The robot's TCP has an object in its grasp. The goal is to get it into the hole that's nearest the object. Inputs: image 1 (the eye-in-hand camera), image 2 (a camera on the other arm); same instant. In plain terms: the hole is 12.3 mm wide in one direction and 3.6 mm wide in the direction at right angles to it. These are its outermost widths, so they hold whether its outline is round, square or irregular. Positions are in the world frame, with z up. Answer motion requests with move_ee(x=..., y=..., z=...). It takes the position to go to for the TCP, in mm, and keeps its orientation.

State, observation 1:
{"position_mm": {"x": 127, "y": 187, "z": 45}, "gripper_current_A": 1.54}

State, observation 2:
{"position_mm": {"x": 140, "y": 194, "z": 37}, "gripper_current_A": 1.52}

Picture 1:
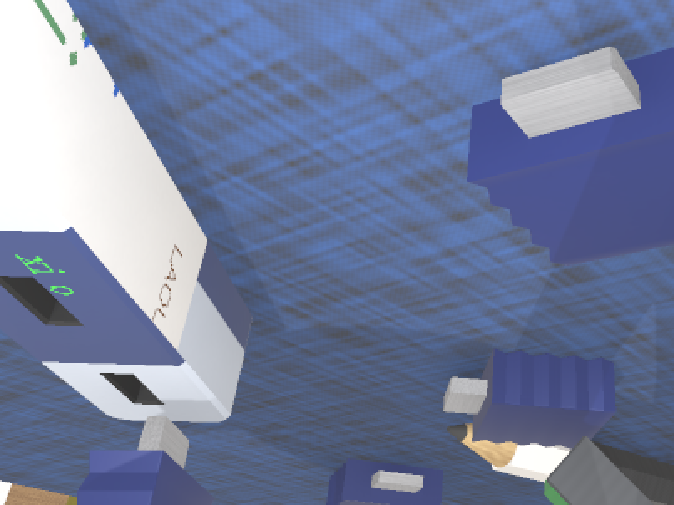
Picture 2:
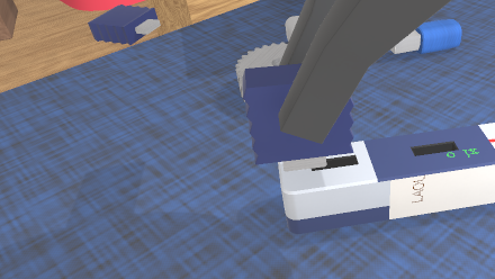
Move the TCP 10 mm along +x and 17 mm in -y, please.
move_ee(x=150, y=177, z=37)
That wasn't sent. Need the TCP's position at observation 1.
{"x": 127, "y": 187, "z": 45}
